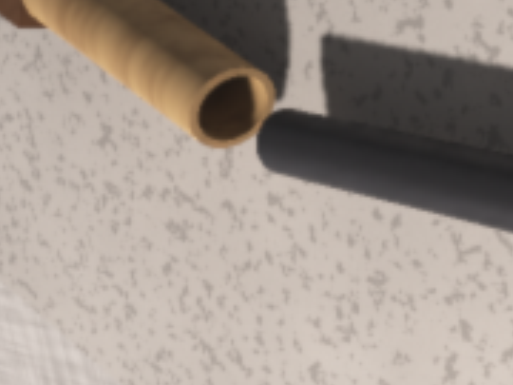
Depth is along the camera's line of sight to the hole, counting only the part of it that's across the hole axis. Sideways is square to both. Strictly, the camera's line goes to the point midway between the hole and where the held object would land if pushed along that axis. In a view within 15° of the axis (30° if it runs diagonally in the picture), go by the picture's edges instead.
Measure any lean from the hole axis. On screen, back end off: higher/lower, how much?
Higher, 16°

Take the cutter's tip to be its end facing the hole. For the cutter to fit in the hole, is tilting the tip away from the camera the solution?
No

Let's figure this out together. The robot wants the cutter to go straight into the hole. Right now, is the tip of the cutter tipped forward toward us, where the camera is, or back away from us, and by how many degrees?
Back away from us, 12 degrees.

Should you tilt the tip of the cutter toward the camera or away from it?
toward
